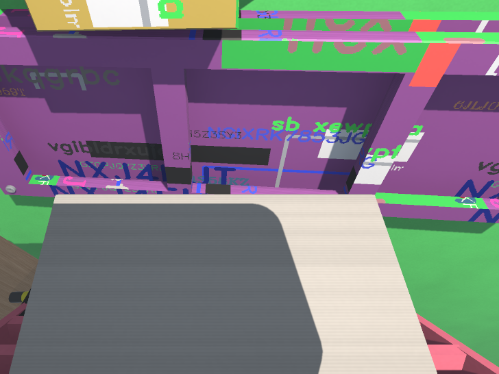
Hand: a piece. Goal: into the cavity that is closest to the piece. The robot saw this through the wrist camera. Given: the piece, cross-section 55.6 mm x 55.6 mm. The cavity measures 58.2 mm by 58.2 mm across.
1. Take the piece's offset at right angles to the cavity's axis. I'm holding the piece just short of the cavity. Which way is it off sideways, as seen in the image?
Left.

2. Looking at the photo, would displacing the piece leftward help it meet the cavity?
No

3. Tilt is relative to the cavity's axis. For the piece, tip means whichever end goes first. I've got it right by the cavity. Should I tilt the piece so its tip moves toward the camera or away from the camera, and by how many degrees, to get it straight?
Tip away from the camera, 9.4°

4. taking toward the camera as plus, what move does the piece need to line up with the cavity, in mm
-7 mm

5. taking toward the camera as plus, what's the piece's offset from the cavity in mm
+7 mm

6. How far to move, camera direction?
7 mm away from the camera.

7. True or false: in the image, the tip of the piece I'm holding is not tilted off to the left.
False

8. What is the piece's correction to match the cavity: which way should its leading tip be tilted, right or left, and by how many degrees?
Right, 4.0 degrees

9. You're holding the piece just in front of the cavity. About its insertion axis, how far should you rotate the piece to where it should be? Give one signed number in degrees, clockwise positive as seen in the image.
-2.5°

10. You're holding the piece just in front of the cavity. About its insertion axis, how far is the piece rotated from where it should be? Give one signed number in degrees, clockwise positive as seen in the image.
+2.5°

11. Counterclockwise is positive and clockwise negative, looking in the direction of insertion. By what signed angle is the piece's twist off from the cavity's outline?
-2.5°
